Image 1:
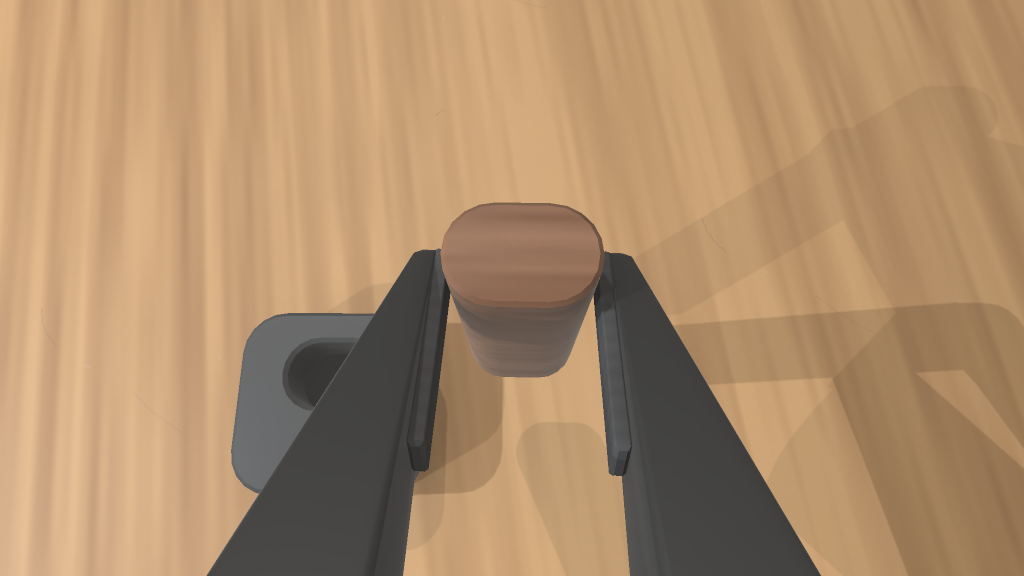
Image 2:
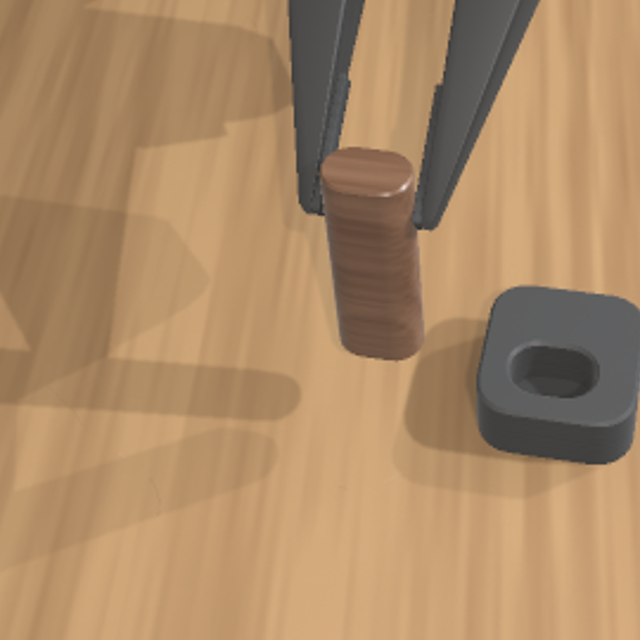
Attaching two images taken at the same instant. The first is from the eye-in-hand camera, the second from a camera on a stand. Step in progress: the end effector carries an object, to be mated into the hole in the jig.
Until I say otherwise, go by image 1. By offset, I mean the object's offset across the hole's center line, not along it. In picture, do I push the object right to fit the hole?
No
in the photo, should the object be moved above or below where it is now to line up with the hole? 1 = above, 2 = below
2
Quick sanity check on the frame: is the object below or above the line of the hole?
Above
